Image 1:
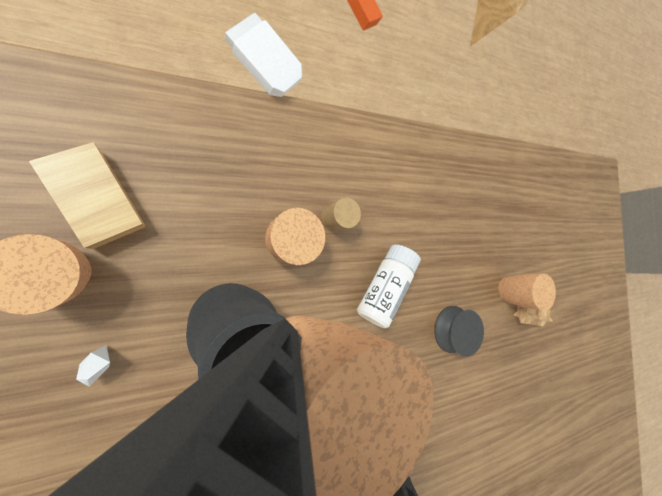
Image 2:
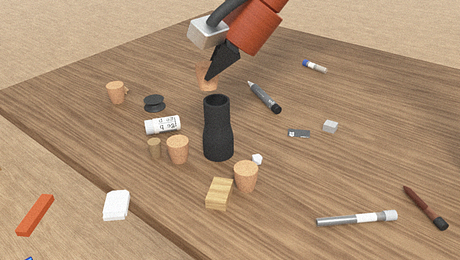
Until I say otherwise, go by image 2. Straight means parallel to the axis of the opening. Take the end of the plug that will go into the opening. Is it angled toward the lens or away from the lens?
Toward the lens
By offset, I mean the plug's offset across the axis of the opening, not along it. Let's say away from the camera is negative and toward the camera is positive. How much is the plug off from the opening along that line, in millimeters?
+3.6 mm
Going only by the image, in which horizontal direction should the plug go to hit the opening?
Rightward
